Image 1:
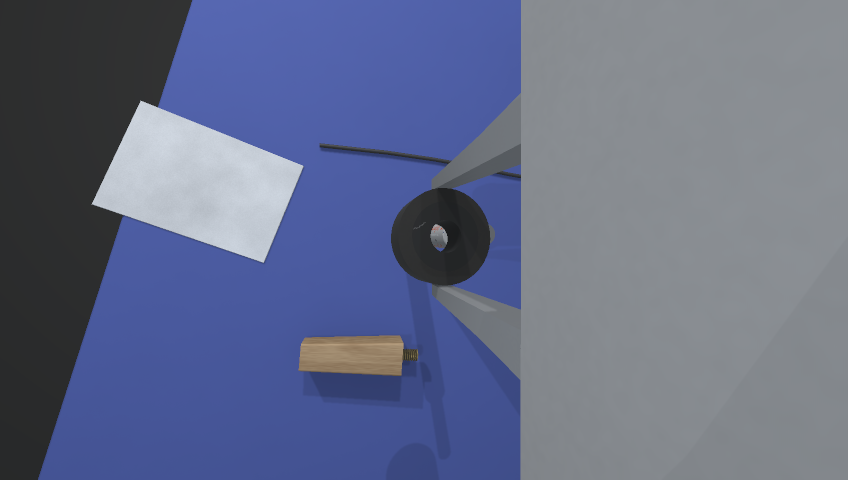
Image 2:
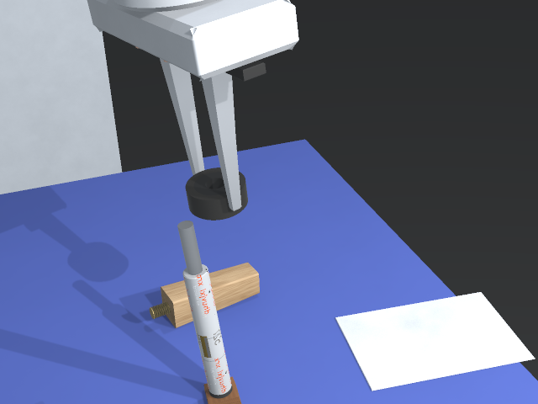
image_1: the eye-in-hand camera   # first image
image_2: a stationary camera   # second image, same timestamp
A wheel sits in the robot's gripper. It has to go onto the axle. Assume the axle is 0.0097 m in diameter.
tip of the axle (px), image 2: [185, 224]
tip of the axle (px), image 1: [485, 234]
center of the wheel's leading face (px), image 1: [433, 238]
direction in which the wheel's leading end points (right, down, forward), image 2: [0.09, 0.83, 0.55]
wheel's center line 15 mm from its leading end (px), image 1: [446, 236]
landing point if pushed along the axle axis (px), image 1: [431, 238]
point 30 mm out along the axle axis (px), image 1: [523, 233]
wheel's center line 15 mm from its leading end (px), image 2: [215, 183]
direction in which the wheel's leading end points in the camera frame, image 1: [-0.28, 0.06, 0.96]
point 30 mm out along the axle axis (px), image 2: [176, 182]
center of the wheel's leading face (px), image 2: [218, 203]
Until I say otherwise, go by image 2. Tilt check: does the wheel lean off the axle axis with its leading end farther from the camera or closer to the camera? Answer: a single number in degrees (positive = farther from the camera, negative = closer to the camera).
3
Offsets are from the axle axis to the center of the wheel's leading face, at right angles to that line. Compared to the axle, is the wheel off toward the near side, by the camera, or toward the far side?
Toward the far side, 12 mm.
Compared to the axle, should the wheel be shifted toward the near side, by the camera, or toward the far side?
Toward the near side, 12 mm.
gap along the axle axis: 0.3 cm
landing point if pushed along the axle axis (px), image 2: [219, 207]
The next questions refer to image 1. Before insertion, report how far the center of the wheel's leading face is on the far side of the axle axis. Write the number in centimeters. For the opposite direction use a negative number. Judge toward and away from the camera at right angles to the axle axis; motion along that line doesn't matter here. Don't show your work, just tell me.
-2.6
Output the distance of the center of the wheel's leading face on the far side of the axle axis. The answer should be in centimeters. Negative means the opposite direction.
-2.6
